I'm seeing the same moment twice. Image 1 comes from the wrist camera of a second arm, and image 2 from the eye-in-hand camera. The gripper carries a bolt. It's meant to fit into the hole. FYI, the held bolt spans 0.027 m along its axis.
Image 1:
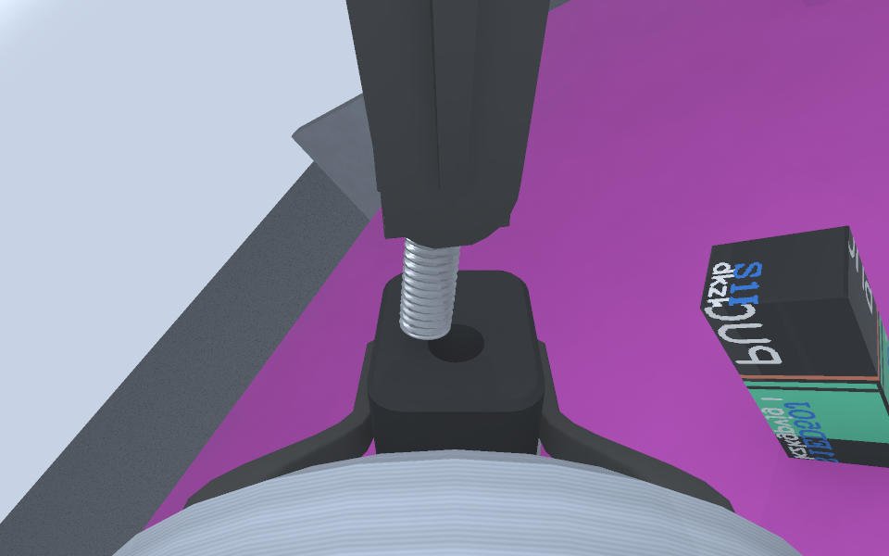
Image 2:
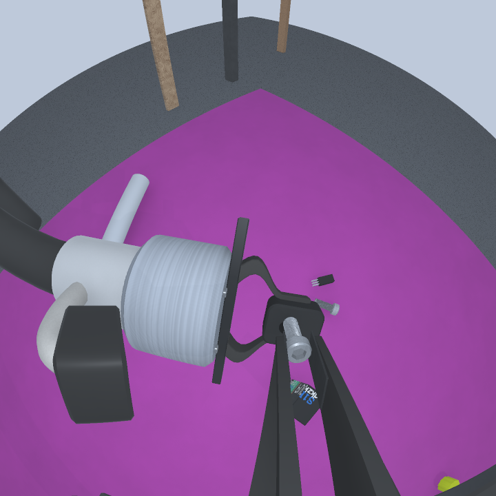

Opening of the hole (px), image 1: [456, 342]
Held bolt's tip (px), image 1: [425, 325]
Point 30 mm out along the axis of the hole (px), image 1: [455, 158]
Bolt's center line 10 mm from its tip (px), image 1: [430, 267]
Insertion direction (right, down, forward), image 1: [0.01, 0.82, 0.57]
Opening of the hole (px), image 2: [286, 327]
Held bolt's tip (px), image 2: [290, 322]
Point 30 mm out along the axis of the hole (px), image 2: [290, 357]
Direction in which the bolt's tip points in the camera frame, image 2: [0.00, -0.31, 0.95]
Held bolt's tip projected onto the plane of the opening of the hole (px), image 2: [289, 320]
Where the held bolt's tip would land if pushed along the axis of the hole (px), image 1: [425, 339]

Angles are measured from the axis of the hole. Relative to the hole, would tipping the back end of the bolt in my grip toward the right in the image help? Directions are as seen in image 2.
No

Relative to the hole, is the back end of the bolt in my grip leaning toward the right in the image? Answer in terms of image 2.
Yes

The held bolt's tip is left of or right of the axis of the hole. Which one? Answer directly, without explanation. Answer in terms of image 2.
Right

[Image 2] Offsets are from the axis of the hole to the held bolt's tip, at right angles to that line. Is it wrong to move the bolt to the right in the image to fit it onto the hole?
Yes

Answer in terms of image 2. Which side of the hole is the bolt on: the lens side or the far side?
the lens side

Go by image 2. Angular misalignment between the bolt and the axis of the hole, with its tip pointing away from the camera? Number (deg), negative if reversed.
-8
